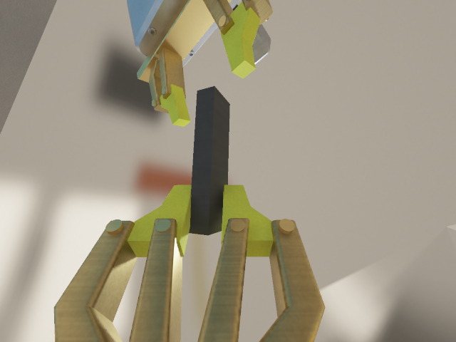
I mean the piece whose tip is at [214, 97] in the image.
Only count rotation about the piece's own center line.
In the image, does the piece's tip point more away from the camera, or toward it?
Away
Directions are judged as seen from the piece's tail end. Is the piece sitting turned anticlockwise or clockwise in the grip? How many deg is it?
24.2° anticlockwise
